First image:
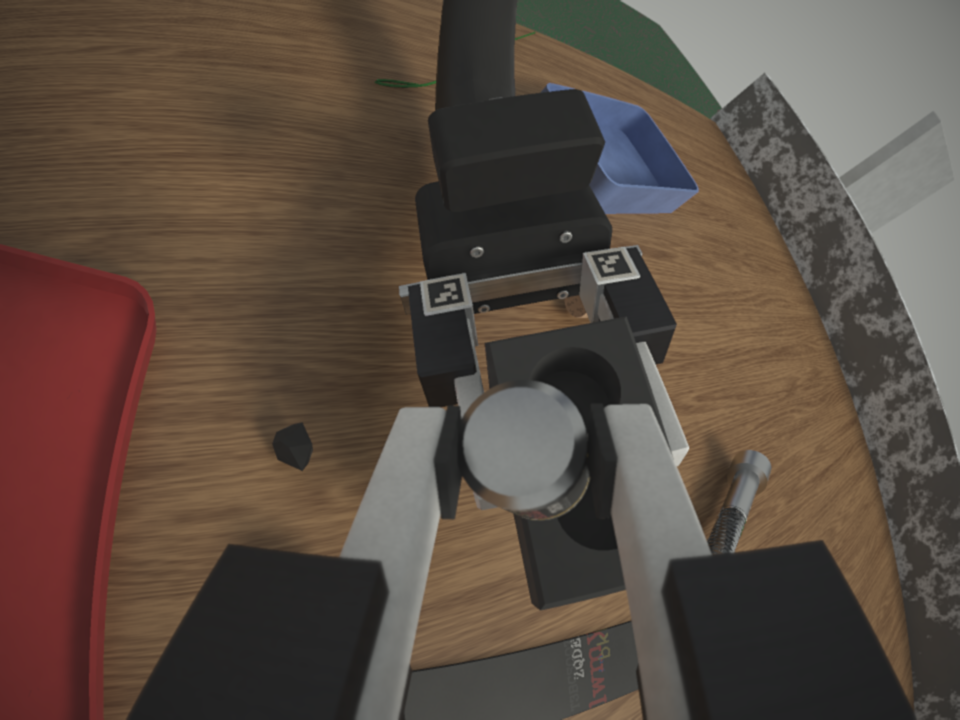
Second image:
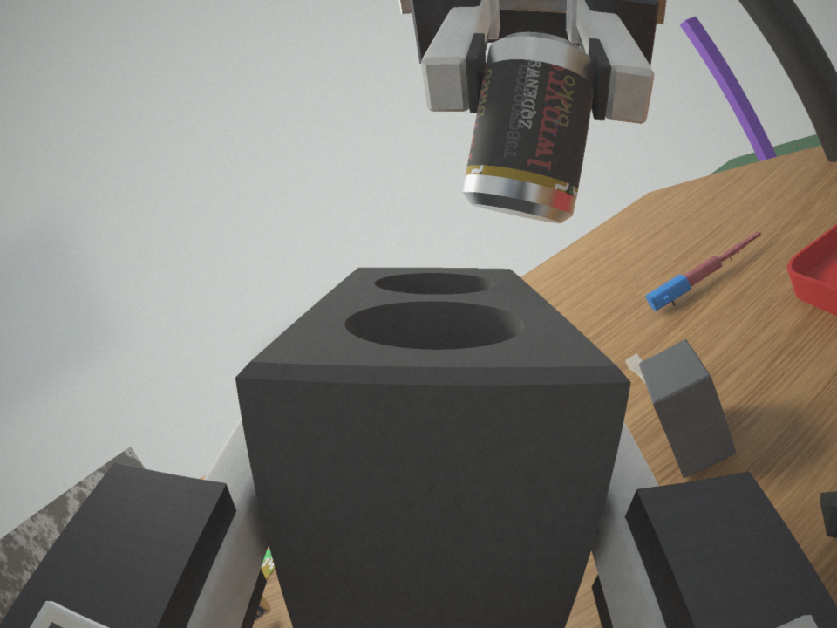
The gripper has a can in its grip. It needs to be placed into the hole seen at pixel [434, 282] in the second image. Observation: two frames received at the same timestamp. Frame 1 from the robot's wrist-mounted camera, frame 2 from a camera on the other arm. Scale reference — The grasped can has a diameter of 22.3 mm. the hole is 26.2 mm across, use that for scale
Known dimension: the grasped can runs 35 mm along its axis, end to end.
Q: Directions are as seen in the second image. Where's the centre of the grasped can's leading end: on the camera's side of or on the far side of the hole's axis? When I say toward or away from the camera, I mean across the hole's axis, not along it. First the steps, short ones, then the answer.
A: The second image: leading end at (515, 213), hole at (434, 282)
The first image: leading end at (541, 472), hole at (604, 500)
Let g be the gap along the axis, d the offset away from the second image's camera, and s the offset to the right in the second image
s ≈ 16.6 mm
In the second image it looks 13.8 mm out along the axis: 0.98 g + 0.17 d - 0.02 s = 13.8
In the first image it looks -14.7 mm across the axis (down is positive): 0.81 d - 0.58 s = -14.7
Solving: g = 15.5 mm, d = -6.3 mm
Final answer: Camera's side
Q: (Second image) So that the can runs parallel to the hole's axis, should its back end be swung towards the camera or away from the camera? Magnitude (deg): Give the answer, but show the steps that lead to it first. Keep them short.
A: If it were straight, the can would be seen about 89° from end-on
It's seen about 93° from end-on
Its back end leans 93 - 89 = 4° away from the camera, so its leading end points towards the camera
Final answer: 4 deg towards
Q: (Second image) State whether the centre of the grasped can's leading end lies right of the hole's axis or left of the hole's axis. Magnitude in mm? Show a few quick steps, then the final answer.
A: Leading end at (515, 213), hole at (434, 282)
Gap along the axis ≈ 15.4 mm
Pushed straight in, it lands at (513, 290)
Its miss has a component of 79.0 px right
Scale that way ≈ 4.77 px/mm
Offset = 79.0 / 4.77 = 16.6 mm
Final answer: 16.6 mm right
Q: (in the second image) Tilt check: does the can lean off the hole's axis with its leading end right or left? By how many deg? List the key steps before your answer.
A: Leading end at (515, 213)
30 mm back along its center line: (540, 72)
If it were straight, that would be at (515, 67)
The difference has a component of 26.0 px right
At about 4.93 px/mm, that's 26.0 / 4.93 = 5.3 mm
Its back end leans asin(5.3 / 30) = 10° that way, so its leading end points left
Final answer: 10 deg left
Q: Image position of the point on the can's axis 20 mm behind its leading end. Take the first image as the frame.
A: (530, 456)
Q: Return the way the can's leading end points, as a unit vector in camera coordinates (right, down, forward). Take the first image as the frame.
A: [0.23, 0.37, 0.90]
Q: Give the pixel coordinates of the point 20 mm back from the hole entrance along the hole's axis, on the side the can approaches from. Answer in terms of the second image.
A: (435, 189)
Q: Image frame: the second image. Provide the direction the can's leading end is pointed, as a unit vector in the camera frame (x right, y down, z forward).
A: [-0.18, 0.96, 0.21]
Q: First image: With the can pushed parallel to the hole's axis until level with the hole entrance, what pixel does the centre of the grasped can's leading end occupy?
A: (538, 485)
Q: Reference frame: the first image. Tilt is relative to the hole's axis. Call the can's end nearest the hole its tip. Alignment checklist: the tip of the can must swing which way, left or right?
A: left
